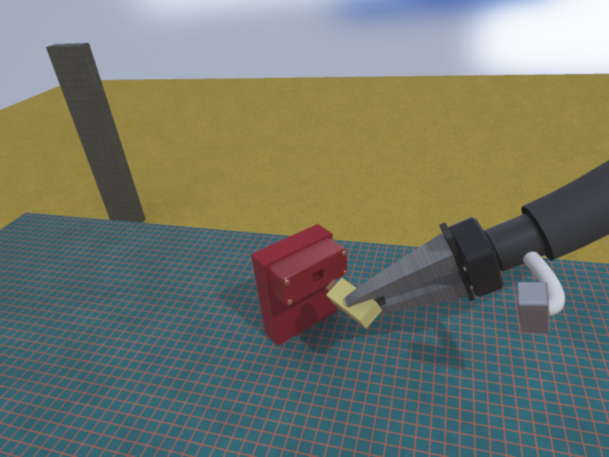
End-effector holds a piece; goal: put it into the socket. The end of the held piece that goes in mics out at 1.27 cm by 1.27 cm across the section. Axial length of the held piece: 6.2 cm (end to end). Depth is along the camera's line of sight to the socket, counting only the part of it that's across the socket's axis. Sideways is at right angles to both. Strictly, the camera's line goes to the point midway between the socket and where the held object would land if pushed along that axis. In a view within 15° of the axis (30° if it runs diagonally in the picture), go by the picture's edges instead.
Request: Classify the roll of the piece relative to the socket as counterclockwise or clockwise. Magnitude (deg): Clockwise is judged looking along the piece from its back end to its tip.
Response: Unclear from this view: somewhere between 18 degrees counterclockwise and 50 degrees counterclockwise. A closer look or another angle would help.
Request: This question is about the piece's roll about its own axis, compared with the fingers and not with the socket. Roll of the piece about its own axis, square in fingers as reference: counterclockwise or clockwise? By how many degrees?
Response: Can't tell exactly from this view: somewhere between 21 degrees clockwise and 11 degrees counterclockwise. I'd look again from closer, or from another side.
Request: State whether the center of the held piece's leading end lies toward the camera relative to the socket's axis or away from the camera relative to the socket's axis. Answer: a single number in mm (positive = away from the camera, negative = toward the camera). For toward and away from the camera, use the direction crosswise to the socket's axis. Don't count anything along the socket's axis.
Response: +1.7
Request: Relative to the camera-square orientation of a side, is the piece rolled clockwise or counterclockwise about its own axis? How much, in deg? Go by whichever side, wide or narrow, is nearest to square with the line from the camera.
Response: Hard to tell from this view: somewhere between 38 degrees clockwise and 6 degrees clockwise. I'd look again from closer, or from another side.
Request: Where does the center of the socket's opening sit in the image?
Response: (318,276)
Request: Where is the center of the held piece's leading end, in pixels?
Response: (331,286)
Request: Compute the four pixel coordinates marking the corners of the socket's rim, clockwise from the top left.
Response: (312,274), (322,269), (323,278), (313,284)
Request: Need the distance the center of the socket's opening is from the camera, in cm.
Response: 51.3 cm
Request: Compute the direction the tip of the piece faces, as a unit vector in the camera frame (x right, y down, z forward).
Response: [-0.59, -0.38, 0.72]
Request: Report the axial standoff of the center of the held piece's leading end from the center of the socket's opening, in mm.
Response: 22.5 mm
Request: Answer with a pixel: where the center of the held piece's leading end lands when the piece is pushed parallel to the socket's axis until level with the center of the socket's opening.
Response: (319,276)
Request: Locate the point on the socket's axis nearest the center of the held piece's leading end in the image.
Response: (330,286)
